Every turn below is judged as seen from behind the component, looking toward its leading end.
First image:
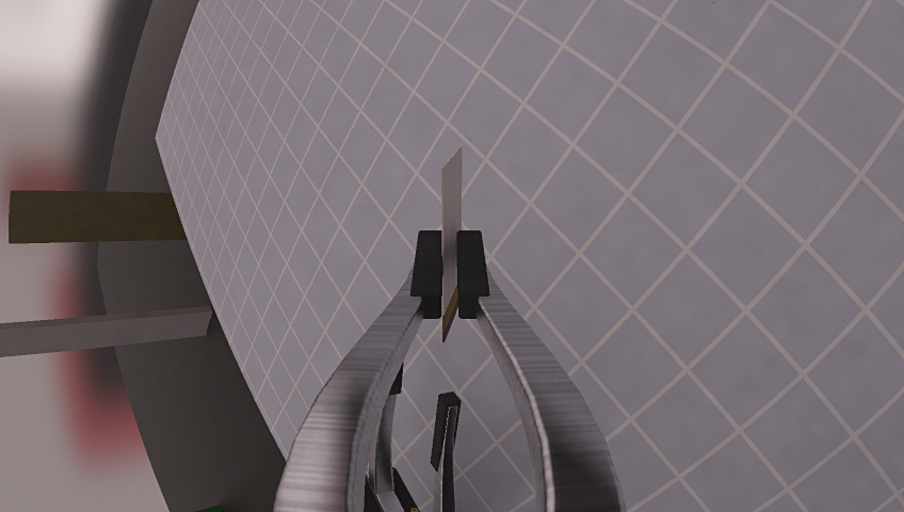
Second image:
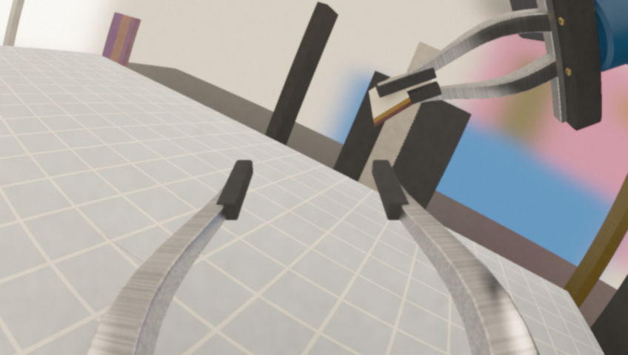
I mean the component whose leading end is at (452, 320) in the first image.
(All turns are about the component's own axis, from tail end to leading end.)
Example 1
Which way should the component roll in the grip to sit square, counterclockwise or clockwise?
Counterclockwise

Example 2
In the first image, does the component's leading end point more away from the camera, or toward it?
Away

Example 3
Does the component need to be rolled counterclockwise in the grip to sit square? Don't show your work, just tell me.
Yes
